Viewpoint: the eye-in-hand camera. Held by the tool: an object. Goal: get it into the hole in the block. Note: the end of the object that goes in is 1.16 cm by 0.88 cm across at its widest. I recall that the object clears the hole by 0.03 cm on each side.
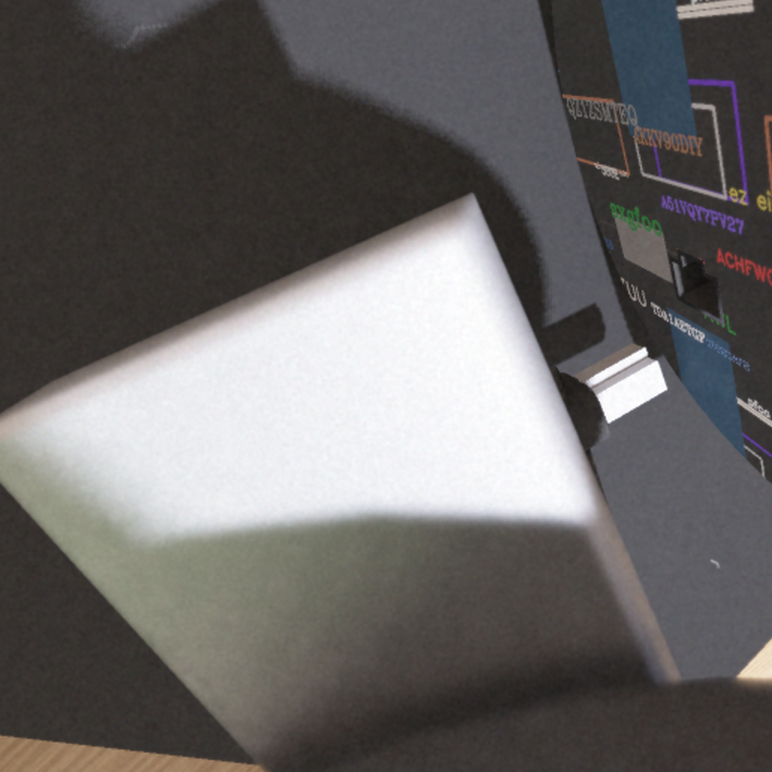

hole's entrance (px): (696, 289)
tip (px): (647, 368)
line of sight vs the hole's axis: 64°
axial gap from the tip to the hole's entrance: 5.9 mm
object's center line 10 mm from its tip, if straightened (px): (605, 389)
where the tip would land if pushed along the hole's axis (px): (671, 355)

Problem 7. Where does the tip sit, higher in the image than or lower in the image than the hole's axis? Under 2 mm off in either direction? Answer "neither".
lower

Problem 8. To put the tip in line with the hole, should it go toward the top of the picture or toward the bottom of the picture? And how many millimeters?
8.8 mm up

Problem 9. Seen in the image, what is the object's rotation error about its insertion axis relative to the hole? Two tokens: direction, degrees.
anticlockwise 10

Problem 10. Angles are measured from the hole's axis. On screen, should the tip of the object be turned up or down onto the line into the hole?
down

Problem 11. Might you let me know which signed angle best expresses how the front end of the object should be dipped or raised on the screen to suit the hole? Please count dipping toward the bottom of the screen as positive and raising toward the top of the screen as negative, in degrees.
+2°

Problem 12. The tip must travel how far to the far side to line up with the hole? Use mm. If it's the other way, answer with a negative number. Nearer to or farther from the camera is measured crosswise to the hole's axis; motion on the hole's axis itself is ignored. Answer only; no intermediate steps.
-23.2
